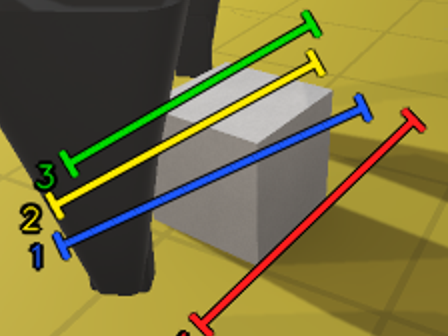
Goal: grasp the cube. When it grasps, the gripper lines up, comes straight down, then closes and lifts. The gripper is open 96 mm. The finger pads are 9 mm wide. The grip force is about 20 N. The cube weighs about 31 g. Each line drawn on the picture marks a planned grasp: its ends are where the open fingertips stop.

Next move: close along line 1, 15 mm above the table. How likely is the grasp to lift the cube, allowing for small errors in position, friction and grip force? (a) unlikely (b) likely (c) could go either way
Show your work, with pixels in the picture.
Open fingertips: [61, 245] and [363, 107]
Way in: clear.
The fingers overlap it by 18 mm from their tips.
Width at the pads: 34 mm
Once gripped, the pads press on it about 10° from head-on.
Weight: about 31 g
Center of mass: [240, 156], 1 mm horizontally from the middle of where it's gripped
The pads can hold that.
Answer: b
